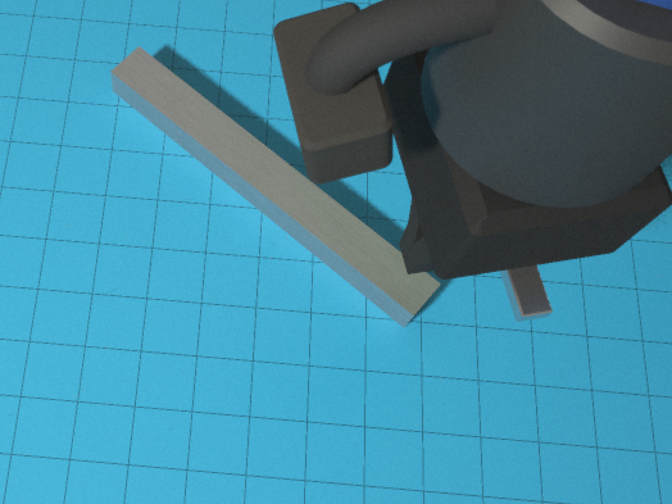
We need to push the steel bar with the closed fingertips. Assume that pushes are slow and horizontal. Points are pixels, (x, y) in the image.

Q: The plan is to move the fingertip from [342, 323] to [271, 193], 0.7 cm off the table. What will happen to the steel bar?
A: It slides, and turns counterclockwise by about 15° (seen from above).
